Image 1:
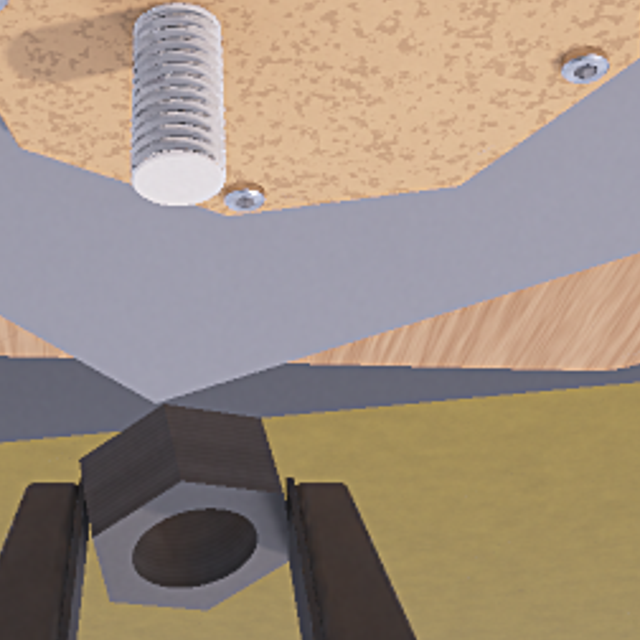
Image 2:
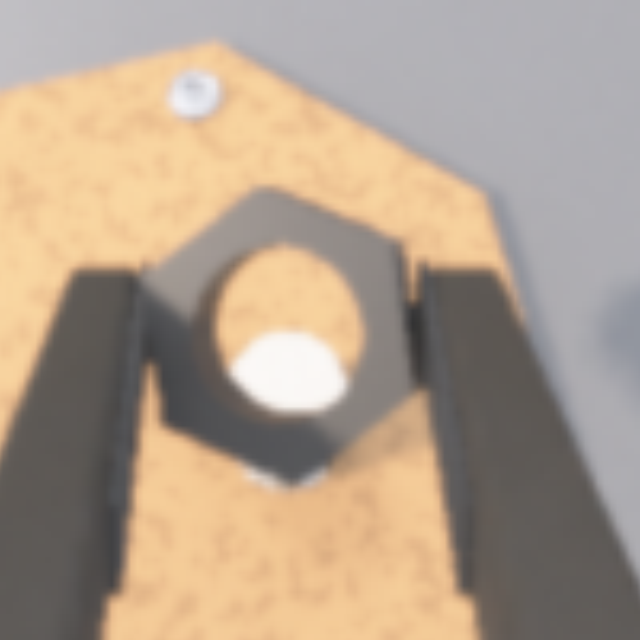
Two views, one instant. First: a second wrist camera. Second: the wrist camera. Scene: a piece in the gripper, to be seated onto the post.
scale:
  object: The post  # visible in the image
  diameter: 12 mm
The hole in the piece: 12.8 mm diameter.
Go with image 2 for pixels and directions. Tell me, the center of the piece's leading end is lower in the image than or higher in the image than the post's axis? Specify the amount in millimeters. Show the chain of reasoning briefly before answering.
Leading end at (297,327), post at (287,389)
Gap along the axis ≈ 38.6 mm
Pushed straight on, it lands at (290,424)
Its miss has a component of 35.1 px toward the bottom of the picture
Scale that way ≈ 10.39 px/mm
Offset = 35.1 / 10.39 = 3.4 mm
=> lower, 3.4 mm
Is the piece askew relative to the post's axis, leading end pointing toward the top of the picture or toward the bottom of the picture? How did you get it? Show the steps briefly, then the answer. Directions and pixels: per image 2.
Leading end at (297,327)
10 mm back along its center line: (275,334)
If it were straight, that would be at (299,294)
The difference has a component of 38.4 px toward the bottom of the picture
At about 13.33 px/mm, that's 38.4 / 13.33 = 2.9 mm
Its back end leans asin(2.9 / 10) = 17° that way, so its leading end points toward the top of the picture
=> up
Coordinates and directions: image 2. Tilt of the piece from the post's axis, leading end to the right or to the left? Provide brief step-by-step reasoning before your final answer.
Leading end at (297,327)
10 mm back along its center line: (275,334)
If it were straight, that would be at (299,294)
The difference has a component of 23.9 px to the left
At about 13.38 px/mm, that's 23.9 / 13.38 = 1.8 mm
Its back end leans asin(1.8 / 10) = 10° that way, so its leading end points to the right
=> right
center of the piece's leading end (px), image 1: (176,469)
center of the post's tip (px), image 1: (177,181)
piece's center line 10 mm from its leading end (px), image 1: (194,547)
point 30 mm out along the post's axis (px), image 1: (178,407)
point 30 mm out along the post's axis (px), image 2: (292,312)
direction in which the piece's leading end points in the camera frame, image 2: [0.18, 0.18, 0.97]
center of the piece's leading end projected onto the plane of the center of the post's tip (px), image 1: (176,166)
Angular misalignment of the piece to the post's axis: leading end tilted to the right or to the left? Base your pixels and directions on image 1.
left
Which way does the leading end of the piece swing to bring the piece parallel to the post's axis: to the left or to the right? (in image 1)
right
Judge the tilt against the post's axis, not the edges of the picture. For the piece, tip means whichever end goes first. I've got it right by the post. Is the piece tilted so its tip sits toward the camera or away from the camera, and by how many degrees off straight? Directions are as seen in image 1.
Tip away from the camera, 17°
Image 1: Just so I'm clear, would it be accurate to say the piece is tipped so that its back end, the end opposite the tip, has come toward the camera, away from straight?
Yes
